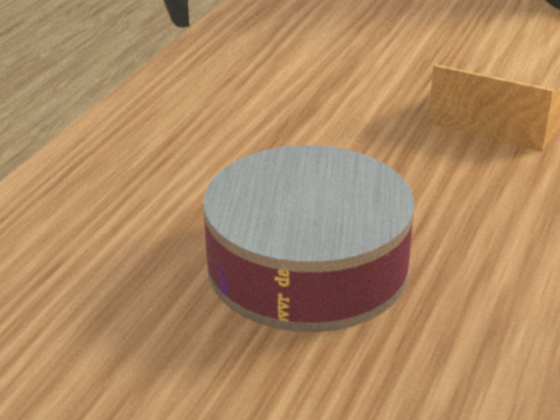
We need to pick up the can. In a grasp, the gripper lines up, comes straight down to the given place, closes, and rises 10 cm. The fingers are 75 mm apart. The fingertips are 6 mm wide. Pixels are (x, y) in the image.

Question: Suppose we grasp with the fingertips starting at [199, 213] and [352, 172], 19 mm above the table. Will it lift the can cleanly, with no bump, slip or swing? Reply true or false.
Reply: false
